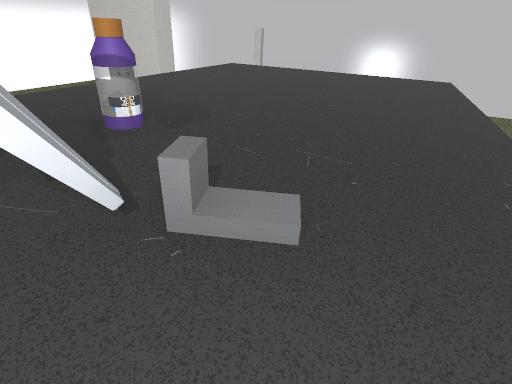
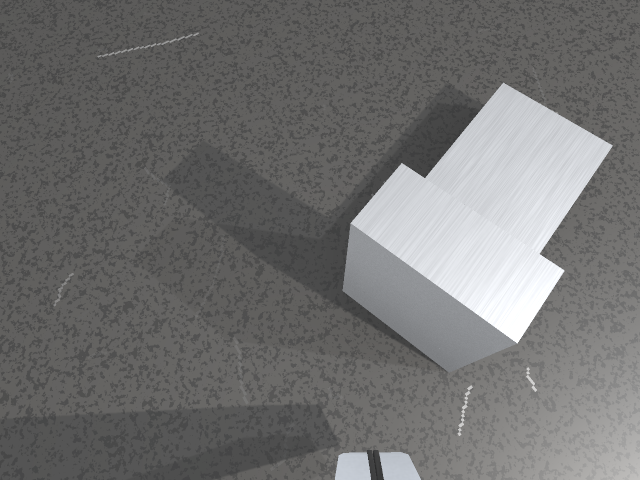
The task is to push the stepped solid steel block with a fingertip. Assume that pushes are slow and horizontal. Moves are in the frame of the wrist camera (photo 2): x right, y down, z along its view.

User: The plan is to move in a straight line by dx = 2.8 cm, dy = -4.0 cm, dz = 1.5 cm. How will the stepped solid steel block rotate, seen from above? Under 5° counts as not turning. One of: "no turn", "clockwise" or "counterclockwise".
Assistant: counterclockwise

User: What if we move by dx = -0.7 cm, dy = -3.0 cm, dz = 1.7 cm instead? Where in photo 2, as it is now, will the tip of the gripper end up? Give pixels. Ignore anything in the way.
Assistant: [337, 314]
